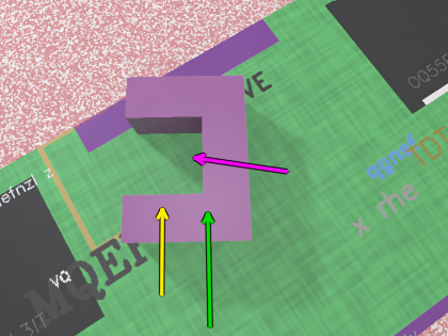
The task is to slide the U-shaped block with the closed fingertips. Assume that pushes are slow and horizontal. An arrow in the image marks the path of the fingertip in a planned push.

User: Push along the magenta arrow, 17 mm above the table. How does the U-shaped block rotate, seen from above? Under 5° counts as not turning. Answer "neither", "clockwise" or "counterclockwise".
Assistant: neither
